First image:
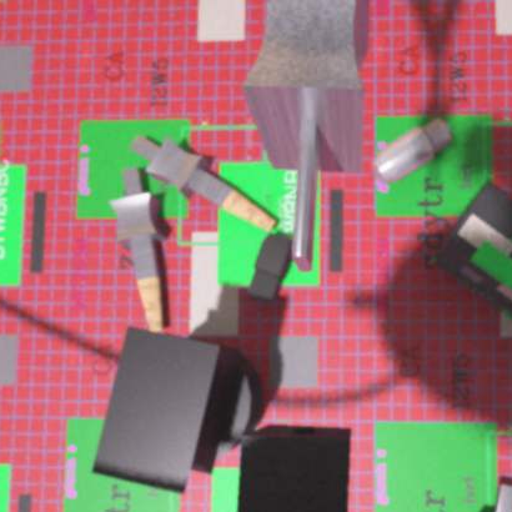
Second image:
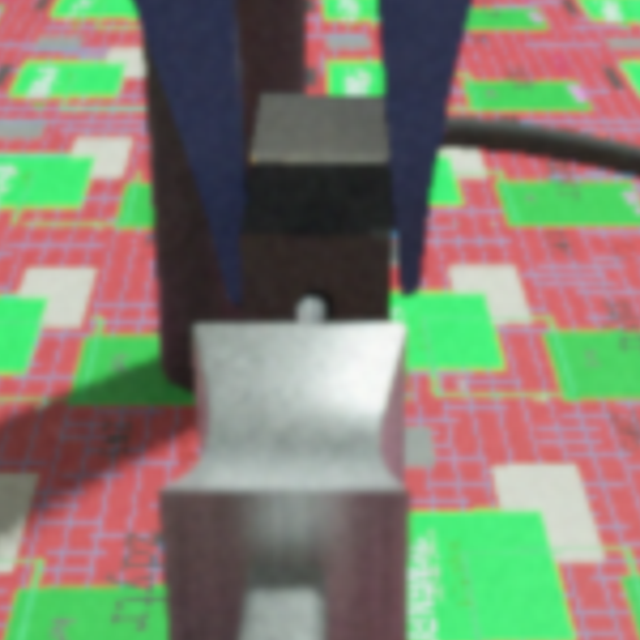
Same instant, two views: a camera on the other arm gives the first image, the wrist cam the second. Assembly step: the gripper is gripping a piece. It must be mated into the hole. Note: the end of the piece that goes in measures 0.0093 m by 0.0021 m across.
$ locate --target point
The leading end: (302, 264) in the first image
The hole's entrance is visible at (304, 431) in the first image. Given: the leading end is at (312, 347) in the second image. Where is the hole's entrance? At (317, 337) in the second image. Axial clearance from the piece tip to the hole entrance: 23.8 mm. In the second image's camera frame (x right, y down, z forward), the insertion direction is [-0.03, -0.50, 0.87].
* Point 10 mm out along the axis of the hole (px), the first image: (307, 367)
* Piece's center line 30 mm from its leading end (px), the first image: (315, 63)
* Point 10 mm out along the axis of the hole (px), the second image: (315, 386)
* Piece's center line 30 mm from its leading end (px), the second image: (296, 549)
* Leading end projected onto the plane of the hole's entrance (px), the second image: (318, 234)
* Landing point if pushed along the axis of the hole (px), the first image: (293, 438)

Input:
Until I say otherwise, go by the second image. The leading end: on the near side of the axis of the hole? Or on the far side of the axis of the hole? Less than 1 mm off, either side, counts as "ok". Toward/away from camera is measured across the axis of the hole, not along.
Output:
Near side

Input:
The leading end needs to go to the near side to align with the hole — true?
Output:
No

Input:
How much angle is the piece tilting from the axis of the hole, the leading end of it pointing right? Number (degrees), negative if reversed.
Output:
1

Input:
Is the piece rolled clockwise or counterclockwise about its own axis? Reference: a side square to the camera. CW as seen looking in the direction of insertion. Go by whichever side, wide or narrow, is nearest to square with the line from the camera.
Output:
Counterclockwise

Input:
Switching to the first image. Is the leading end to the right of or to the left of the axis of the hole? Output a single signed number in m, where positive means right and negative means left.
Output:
-0.0015

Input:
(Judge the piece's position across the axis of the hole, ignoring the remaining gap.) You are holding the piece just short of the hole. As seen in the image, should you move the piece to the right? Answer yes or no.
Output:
Yes
